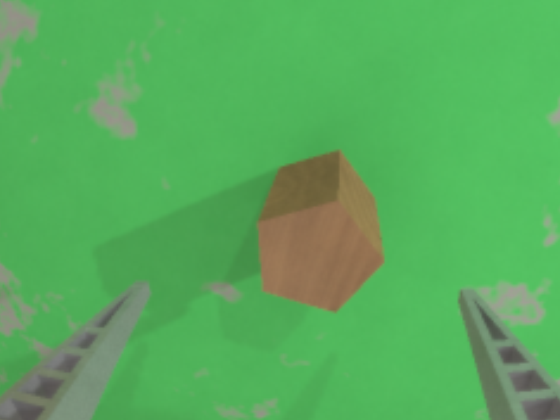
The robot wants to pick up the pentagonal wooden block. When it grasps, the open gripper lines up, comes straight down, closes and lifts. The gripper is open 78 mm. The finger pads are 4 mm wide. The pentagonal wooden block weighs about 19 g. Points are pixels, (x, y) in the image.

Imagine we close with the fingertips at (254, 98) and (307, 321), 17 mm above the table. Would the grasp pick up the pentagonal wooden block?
Yes
